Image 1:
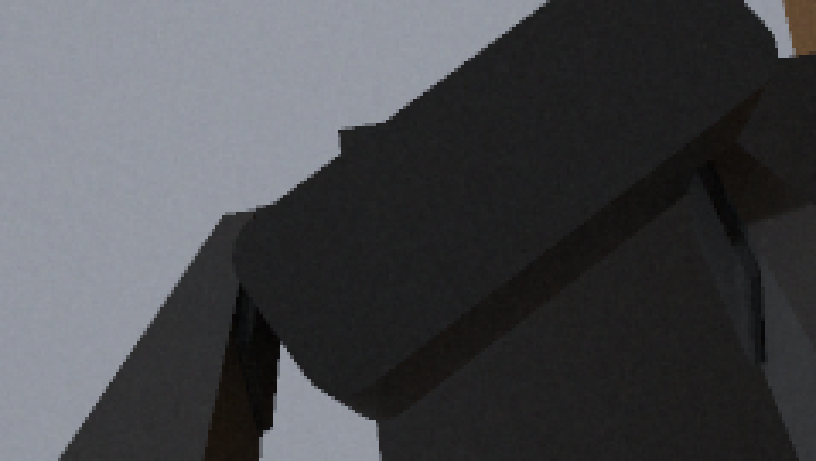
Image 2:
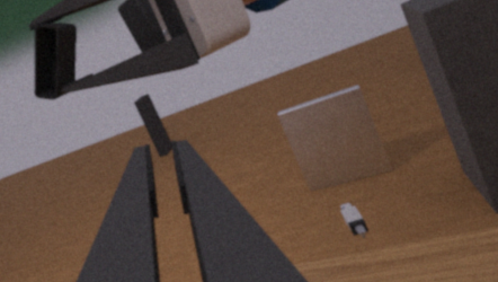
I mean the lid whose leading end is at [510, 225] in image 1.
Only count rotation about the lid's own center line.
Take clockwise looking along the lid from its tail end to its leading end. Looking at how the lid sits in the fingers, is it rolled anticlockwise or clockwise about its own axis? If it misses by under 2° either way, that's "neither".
anticlockwise
